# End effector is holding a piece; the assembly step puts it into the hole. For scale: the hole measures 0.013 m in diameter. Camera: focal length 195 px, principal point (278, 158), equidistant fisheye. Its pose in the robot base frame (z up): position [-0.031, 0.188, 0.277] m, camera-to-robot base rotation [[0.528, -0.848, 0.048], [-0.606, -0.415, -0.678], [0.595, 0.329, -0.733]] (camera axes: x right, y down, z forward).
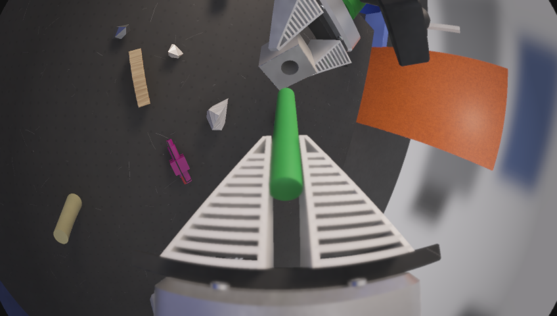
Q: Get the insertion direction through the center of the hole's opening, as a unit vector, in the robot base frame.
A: [0.74, 0.00, -0.67]

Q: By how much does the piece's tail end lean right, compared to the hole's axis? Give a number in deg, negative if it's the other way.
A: -1

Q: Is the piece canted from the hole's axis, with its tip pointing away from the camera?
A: yes

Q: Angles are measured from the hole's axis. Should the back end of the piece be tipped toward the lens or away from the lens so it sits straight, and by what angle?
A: Away from the lens, 19°

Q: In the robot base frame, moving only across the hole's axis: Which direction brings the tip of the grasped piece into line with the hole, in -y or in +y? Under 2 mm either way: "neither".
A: neither

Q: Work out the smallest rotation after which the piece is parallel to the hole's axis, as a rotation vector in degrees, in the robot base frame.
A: [11, -10, 12]

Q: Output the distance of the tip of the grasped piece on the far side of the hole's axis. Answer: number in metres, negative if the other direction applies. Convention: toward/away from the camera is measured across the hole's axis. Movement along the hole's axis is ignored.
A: 0.0011

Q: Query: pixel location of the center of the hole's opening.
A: (289, 67)

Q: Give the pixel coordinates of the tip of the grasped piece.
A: (286, 95)

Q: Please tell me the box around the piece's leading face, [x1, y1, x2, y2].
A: [277, 87, 294, 103]

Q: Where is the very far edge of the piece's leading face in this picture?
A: (286, 103)

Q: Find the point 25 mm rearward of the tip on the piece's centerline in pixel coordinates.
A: (285, 113)

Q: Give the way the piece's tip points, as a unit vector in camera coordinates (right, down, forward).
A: [0.04, -0.63, 0.78]

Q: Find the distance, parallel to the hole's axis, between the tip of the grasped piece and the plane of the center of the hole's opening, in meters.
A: 0.0309 m

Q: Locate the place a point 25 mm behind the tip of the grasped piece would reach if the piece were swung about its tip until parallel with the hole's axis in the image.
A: (287, 125)

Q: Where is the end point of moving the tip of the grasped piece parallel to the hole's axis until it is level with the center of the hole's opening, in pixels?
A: (284, 69)

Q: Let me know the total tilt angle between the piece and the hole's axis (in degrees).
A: 19
